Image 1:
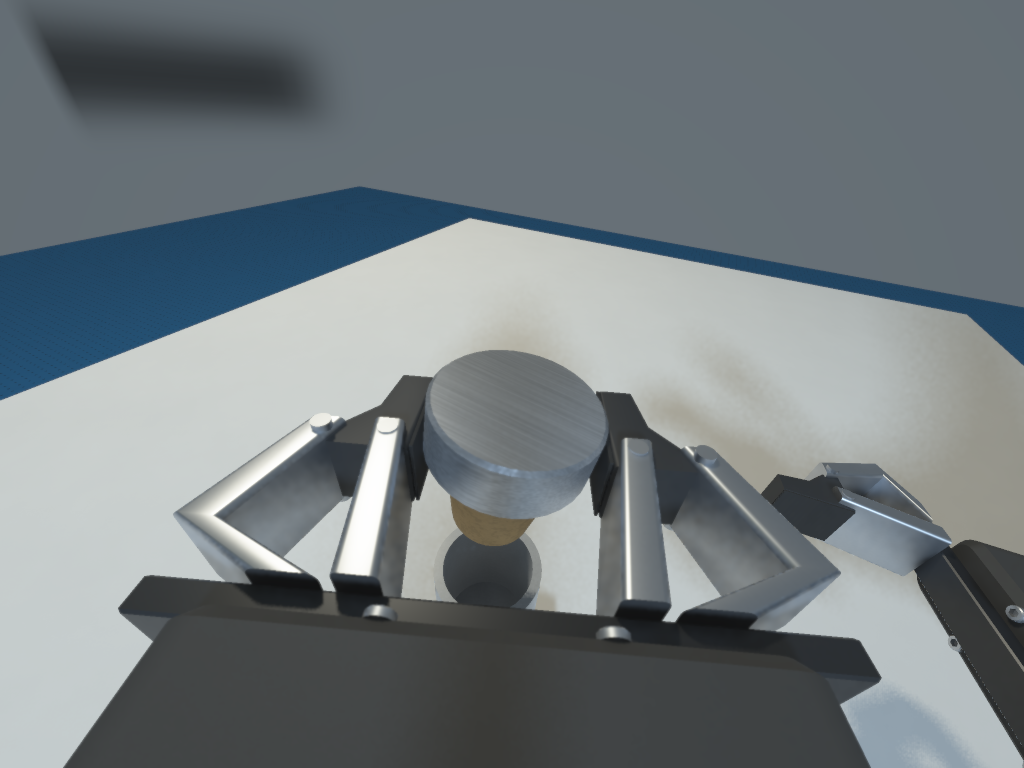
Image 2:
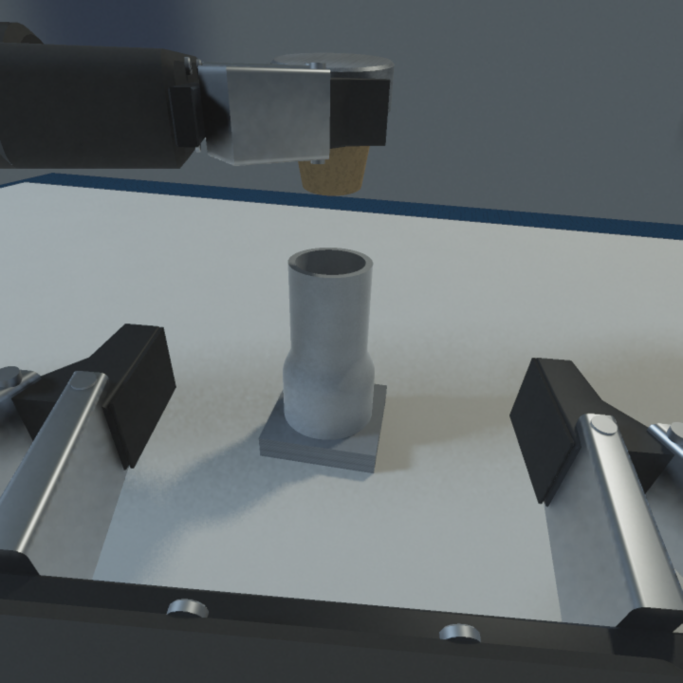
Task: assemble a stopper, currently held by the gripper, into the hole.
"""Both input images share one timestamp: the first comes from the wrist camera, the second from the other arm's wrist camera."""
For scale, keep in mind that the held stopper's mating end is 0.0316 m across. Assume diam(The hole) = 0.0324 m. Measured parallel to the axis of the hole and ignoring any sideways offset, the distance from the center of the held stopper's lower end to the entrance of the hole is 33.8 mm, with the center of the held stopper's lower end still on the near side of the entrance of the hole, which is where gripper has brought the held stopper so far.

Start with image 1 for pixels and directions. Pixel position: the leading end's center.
(491, 508)
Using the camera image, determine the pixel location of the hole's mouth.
(488, 565)
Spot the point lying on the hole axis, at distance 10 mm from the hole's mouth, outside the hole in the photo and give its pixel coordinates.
(488, 550)
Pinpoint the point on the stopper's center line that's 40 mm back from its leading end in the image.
(516, 415)
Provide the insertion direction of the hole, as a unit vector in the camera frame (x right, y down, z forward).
[-0.06, 0.80, 0.59]
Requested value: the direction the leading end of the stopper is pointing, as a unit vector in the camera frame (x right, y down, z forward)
[-0.18, 0.77, 0.61]
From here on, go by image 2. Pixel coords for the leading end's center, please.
(332, 185)
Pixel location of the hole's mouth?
(330, 261)
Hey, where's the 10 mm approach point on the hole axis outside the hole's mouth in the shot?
(330, 240)
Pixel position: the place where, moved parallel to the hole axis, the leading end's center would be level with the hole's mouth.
(330, 261)
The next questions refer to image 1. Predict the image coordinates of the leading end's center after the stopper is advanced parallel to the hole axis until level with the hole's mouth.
(489, 565)
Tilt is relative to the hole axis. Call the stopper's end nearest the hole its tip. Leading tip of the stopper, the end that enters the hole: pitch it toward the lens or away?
Toward the lens
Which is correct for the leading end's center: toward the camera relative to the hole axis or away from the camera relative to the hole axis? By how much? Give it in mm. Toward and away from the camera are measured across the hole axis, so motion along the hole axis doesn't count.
0 mm
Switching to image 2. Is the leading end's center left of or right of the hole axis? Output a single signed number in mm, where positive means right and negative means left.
0
